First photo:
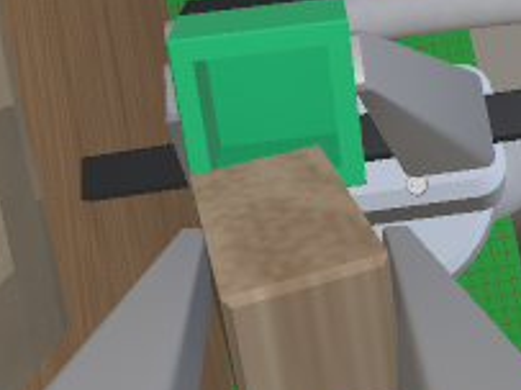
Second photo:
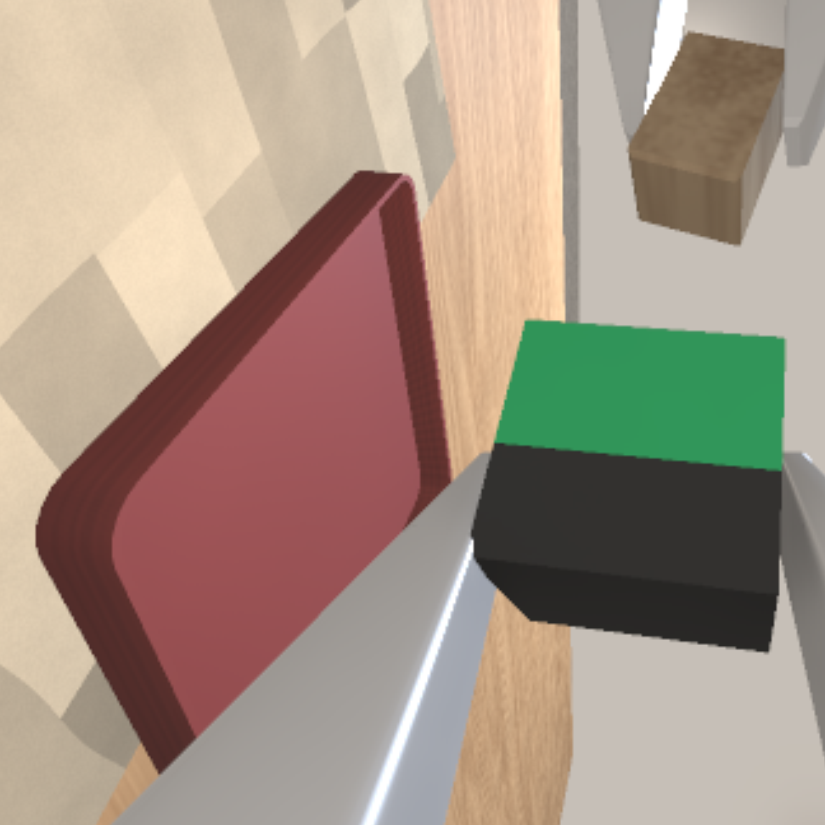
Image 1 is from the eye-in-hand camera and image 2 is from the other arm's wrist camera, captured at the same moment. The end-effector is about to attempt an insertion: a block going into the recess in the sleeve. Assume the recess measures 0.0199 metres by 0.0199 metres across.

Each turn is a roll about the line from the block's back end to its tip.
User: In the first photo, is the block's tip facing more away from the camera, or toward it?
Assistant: Away
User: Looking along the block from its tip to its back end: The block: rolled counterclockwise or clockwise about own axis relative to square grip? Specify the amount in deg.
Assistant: Clockwise, 8 degrees
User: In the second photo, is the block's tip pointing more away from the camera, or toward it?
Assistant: Toward
